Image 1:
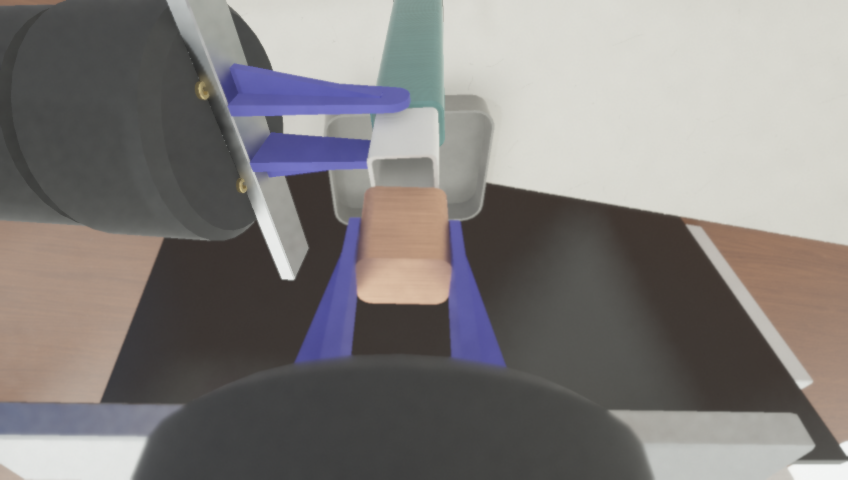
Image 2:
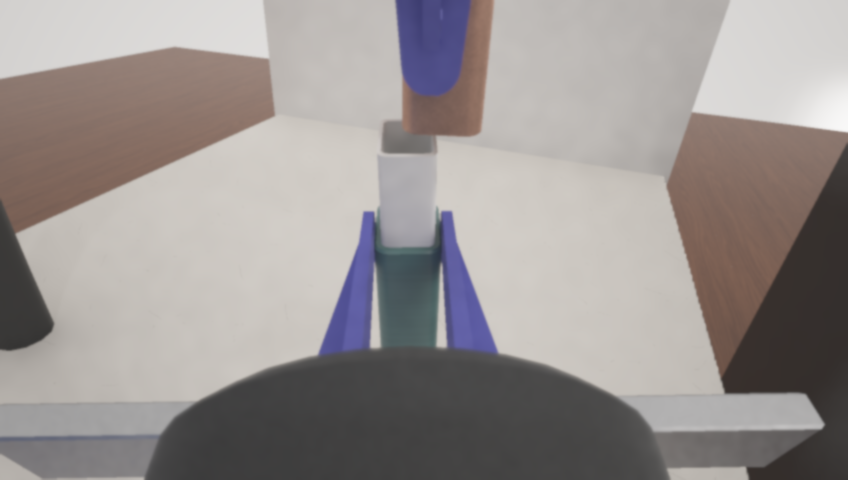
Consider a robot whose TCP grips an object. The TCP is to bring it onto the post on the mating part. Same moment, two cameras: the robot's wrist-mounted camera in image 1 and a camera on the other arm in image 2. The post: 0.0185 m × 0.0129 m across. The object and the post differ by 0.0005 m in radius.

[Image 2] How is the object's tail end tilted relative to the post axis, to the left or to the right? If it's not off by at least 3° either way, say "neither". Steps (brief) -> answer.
Leading end at [443, 115]
10 mm back along its center line: [445, 68]
If it were straight, that would be at [445, 69]
The difference has a component of 0.3 px to the right
At about 4.91 px/mm, that's 0.3 / 4.91 = 0.1 mm
Its tail end leans asin(0.1 / 10) = 1° that way, so its leading end points to the left
So: neither
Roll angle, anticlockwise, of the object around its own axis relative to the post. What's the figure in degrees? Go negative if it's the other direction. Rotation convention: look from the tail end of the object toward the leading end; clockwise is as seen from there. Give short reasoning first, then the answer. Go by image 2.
Across its leading end, its midline runs from [406, 113] to [480, 117]
Matched to the post, that would run from [406, 115] to [480, 115]
So it's rolled about 6° clockwise
So: -6
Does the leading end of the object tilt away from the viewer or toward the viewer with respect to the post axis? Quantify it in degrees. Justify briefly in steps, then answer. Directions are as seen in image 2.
Leading end at [443, 115]
10 mm back along its center line: [445, 68]
If it were straight, that would be at [445, 69]
The difference has a component of 0.6 px away from the viewer
At about 1.65 px/mm, that's 0.6 / 1.65 = 0.4 mm
Its tail end leans asin(0.4 / 10) = 2° that way, so its leading end points toward the viewer
So: toward, 2°
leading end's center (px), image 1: [405, 209]
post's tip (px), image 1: [403, 175]
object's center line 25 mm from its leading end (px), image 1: [403, 279]
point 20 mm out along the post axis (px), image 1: [399, 226]
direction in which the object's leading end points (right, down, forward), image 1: [0.00, -0.70, 0.72]
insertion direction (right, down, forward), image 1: [0.03, -0.69, 0.72]
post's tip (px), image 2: [407, 136]
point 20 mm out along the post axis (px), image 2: [406, 42]
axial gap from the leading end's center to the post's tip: 4.9 mm
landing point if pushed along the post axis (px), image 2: [442, 136]
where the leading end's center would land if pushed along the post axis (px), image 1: [406, 198]
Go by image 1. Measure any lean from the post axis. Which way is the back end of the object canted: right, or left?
It's canted right.
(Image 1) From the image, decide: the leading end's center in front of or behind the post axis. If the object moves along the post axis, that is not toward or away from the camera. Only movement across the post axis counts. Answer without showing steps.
behind
